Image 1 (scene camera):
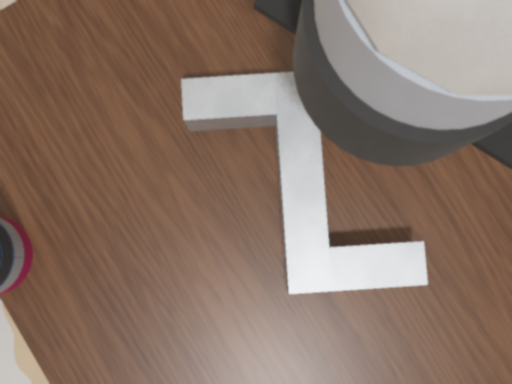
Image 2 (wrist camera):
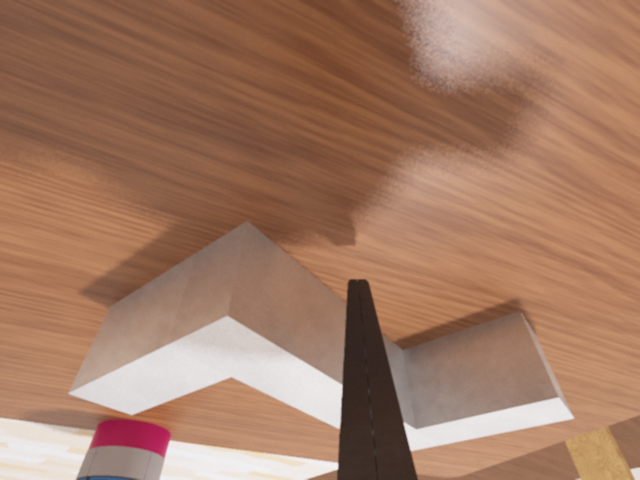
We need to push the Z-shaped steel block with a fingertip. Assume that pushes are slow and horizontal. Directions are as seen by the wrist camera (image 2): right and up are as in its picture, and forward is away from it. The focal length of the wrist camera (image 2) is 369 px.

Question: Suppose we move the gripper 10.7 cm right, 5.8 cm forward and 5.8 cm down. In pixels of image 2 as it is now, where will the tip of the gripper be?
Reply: (580, 396)

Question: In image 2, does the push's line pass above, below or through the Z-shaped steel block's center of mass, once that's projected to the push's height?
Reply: Above it

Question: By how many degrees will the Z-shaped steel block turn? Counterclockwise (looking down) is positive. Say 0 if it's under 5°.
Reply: -20

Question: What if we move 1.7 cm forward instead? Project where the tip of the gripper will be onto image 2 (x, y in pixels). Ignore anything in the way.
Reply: (352, 277)

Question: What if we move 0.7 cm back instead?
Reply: (359, 286)

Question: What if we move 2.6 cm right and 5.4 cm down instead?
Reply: (444, 467)

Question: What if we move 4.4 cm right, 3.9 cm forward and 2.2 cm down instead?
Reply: (456, 326)

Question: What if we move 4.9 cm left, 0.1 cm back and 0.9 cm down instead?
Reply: (189, 315)

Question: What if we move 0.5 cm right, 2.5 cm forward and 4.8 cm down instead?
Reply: (363, 406)
